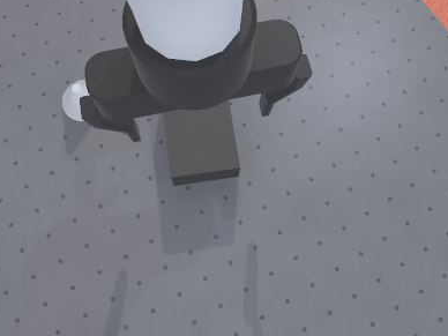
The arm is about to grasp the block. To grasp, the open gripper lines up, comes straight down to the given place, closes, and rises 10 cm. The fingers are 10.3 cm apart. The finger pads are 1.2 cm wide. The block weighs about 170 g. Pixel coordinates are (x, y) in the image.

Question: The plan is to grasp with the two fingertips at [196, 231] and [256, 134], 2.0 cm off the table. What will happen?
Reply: It slips out as the fingers close.
